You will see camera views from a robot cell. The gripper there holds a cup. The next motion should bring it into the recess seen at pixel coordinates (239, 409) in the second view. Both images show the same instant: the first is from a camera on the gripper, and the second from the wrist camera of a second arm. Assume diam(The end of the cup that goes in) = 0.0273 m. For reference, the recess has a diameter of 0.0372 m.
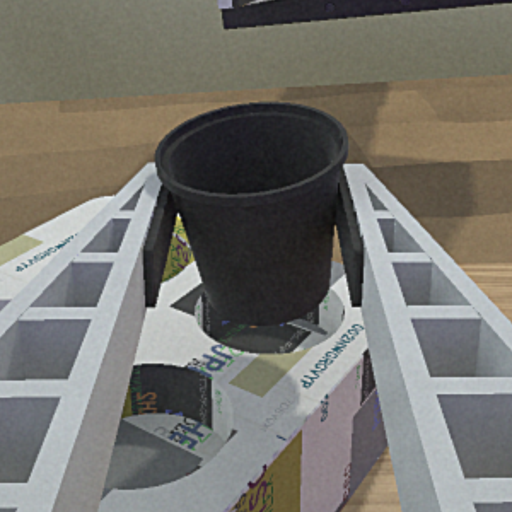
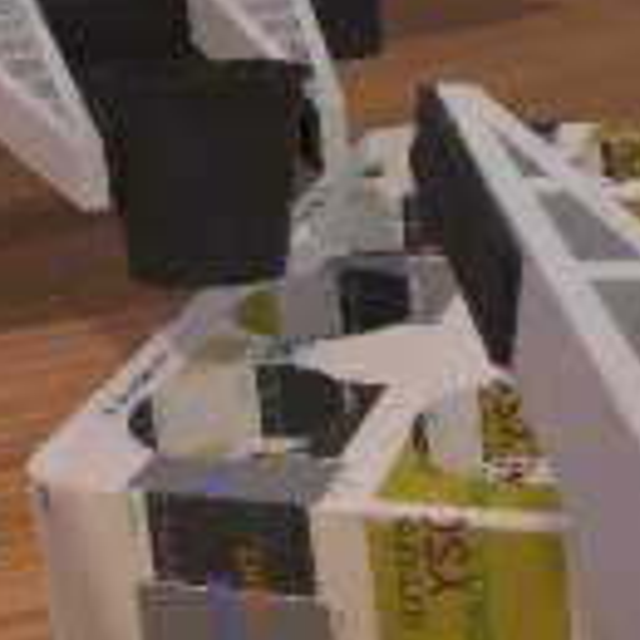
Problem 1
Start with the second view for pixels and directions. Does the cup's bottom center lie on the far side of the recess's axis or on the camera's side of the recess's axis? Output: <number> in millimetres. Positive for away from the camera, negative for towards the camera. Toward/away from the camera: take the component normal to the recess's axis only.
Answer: 18

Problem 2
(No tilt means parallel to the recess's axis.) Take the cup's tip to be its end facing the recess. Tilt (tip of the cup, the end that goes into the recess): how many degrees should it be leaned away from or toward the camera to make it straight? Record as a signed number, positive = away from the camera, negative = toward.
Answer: 8°

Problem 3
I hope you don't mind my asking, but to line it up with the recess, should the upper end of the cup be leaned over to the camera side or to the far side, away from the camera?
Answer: Camera side

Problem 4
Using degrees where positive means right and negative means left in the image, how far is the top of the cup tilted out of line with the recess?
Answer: 5°
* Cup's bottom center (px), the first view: (268, 284)
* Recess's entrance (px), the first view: (269, 309)
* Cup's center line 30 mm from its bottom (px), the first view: (253, 167)
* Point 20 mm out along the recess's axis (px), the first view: (270, 238)
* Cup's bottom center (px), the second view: (208, 272)
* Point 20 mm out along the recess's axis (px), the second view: (225, 294)
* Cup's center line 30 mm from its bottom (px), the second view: (201, 99)
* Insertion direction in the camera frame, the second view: [0.13, 0.97, 0.22]
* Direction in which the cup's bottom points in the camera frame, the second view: [0.04, 0.99, 0.09]
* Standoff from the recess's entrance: 18 mm
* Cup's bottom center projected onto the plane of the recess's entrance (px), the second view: (220, 369)
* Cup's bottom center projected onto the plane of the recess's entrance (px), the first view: (268, 352)

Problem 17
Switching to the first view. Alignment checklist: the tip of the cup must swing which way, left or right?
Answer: left
